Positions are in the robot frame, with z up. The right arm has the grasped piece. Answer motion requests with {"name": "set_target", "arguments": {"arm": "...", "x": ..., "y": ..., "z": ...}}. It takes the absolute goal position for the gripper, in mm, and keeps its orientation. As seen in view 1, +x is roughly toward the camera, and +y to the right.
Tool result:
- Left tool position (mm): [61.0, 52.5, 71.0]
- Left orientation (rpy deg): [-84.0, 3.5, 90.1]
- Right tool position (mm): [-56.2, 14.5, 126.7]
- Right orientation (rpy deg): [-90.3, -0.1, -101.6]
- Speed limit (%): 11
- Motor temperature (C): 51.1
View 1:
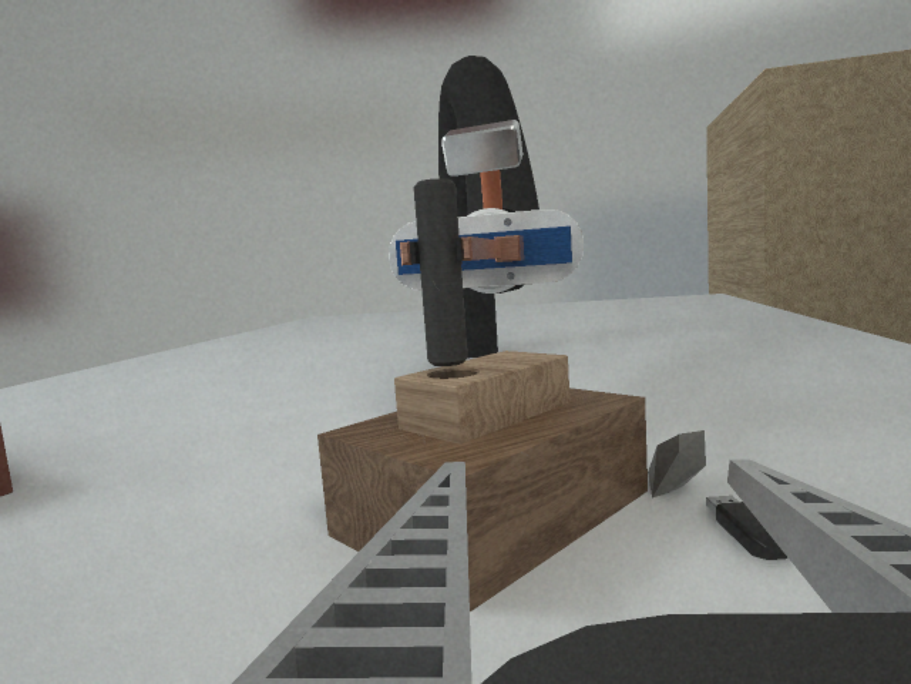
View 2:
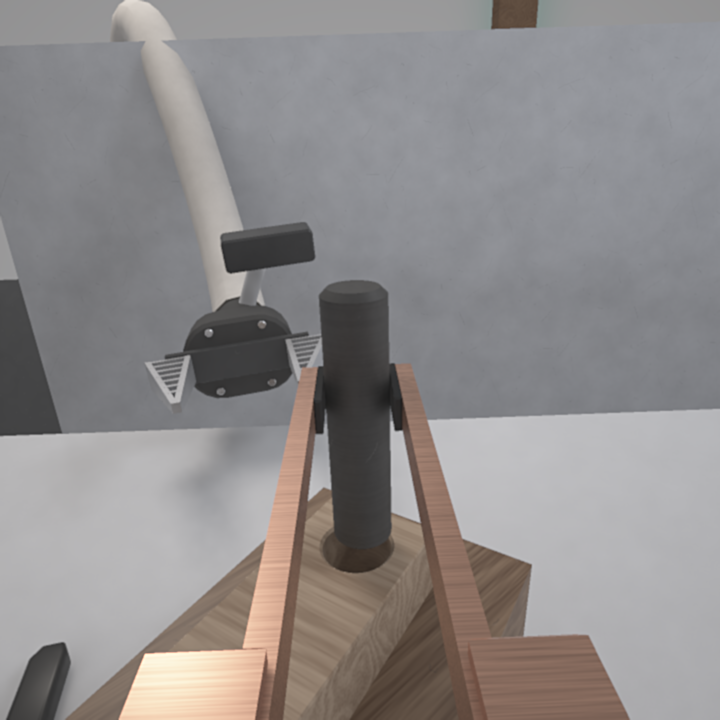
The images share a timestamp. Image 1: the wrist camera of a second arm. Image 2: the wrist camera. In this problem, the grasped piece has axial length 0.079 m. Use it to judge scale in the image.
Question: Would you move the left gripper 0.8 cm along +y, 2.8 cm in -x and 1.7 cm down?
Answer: {"name": "set_target", "arguments": {"arm": "left", "x": 33.0, "y": 60.5, "z": 54.0}}
